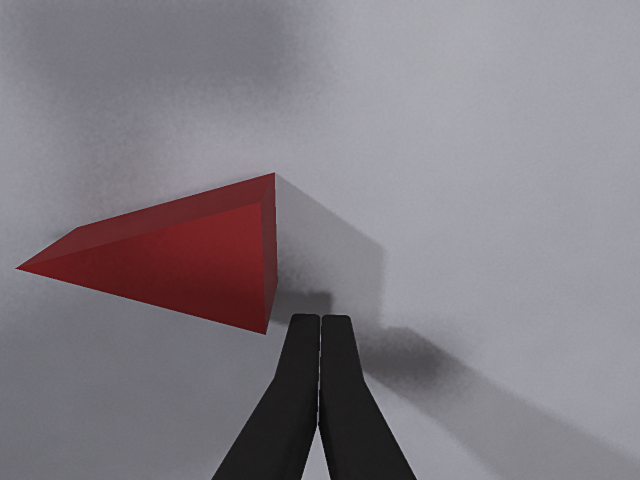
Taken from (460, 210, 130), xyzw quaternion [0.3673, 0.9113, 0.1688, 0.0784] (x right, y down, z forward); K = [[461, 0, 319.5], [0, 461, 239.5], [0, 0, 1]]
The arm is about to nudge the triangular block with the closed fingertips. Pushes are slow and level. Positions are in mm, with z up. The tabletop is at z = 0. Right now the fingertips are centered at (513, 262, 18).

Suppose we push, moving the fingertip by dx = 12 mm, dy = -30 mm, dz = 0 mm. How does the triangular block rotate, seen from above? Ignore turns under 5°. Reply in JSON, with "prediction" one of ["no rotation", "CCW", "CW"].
{"prediction": "CW"}

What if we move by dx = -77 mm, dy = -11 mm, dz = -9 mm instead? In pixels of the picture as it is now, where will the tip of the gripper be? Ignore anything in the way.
(510, 112)

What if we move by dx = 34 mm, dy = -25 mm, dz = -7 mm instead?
(183, 342)
